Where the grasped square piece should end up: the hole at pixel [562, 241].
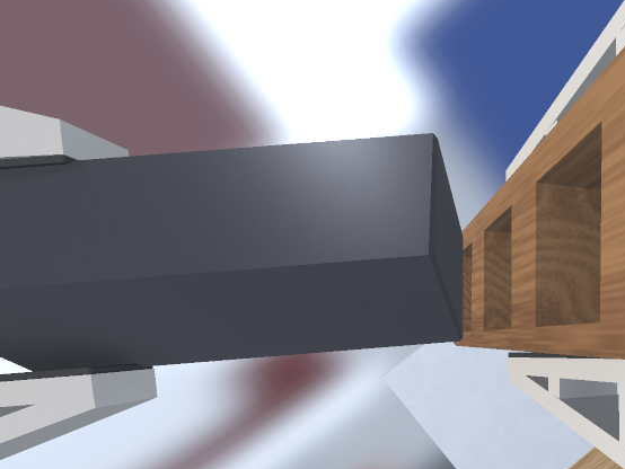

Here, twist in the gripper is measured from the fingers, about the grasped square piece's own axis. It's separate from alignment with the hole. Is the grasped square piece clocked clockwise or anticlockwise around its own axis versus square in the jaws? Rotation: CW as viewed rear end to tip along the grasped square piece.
Anticlockwise

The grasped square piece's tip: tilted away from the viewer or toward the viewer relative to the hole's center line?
Toward

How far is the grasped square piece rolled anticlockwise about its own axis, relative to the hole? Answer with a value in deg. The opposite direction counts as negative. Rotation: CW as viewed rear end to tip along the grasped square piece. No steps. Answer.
30

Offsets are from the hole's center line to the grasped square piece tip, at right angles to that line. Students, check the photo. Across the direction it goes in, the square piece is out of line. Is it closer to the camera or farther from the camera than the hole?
Farther

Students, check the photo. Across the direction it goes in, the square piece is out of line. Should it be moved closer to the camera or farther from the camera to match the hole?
Closer

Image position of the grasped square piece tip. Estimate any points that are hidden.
(451, 243)

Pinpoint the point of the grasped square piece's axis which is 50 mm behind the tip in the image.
(116, 270)

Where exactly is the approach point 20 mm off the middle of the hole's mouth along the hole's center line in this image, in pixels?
(404, 228)

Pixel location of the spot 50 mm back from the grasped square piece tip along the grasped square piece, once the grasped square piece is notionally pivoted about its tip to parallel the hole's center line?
(14, 211)

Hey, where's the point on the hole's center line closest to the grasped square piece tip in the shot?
(470, 233)

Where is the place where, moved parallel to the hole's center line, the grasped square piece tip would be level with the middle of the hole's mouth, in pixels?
(529, 249)
